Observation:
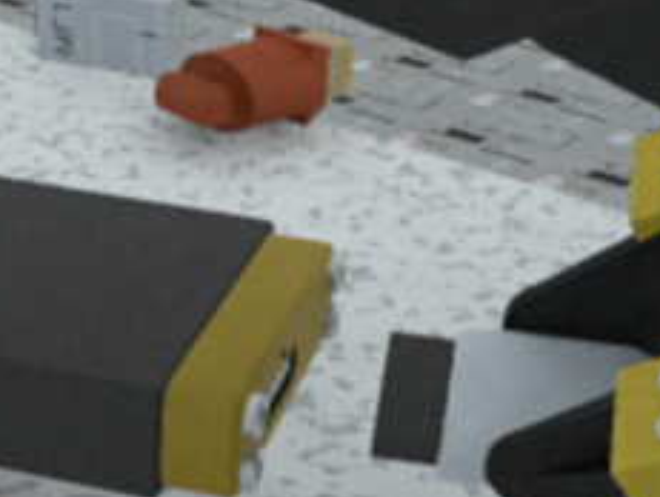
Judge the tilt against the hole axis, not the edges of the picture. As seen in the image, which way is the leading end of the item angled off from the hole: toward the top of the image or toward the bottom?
bottom
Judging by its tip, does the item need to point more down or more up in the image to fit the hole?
up
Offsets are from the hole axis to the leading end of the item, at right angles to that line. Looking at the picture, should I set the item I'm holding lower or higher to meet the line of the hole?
lower
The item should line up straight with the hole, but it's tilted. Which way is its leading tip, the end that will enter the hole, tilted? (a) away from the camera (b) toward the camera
b
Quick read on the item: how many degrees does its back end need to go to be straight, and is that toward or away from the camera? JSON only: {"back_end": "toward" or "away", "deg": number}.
{"back_end": "toward", "deg": 5.9}
